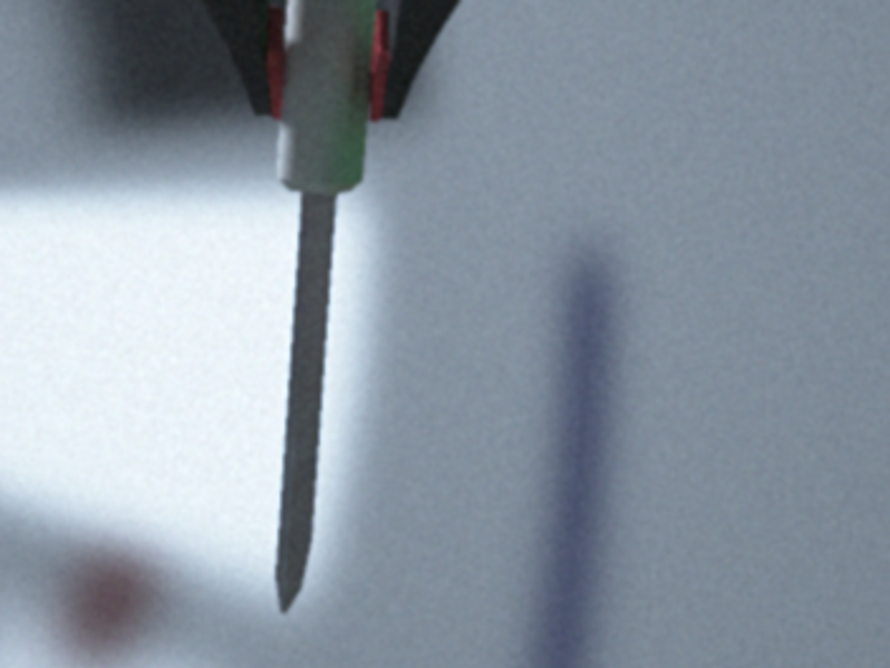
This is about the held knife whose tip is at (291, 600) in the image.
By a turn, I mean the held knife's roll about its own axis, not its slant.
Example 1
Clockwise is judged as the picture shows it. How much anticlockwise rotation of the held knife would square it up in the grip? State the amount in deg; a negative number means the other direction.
+18
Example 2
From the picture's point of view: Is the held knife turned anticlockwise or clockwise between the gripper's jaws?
Clockwise
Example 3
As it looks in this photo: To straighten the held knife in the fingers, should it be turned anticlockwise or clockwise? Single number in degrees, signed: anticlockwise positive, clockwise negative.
+18
